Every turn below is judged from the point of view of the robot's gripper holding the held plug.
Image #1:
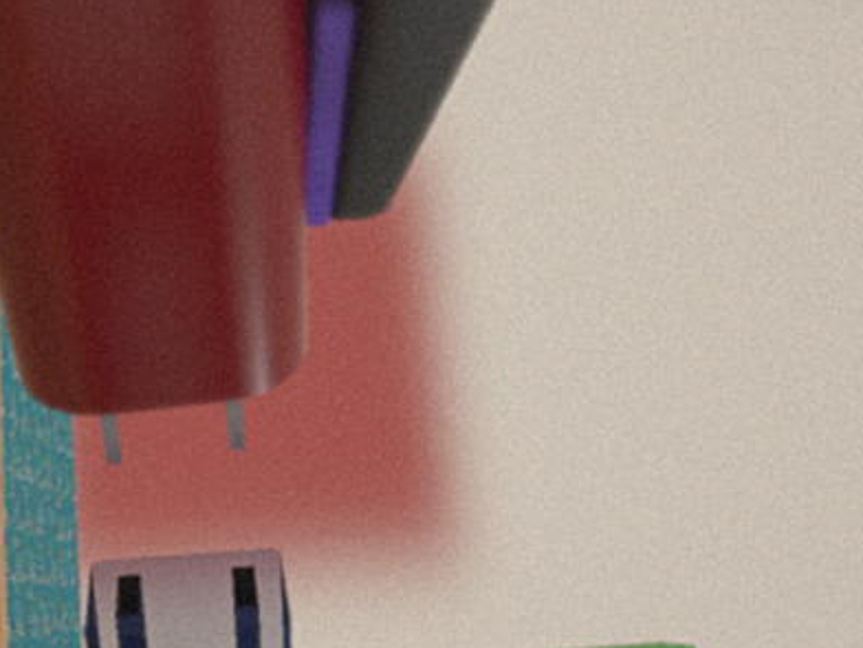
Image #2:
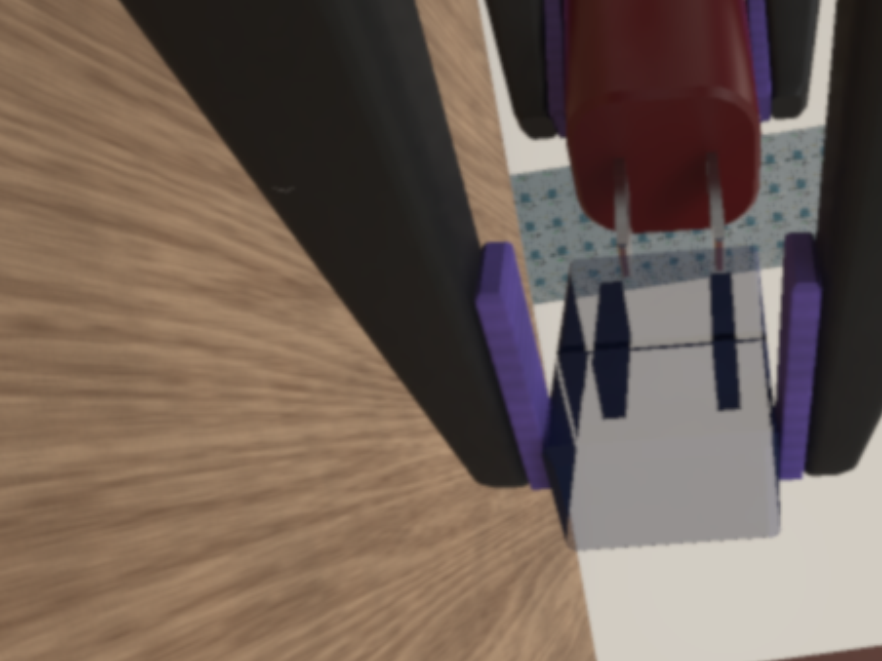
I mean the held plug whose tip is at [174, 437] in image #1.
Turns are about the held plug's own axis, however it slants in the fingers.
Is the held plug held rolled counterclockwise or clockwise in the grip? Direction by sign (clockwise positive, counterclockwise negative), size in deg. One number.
-3
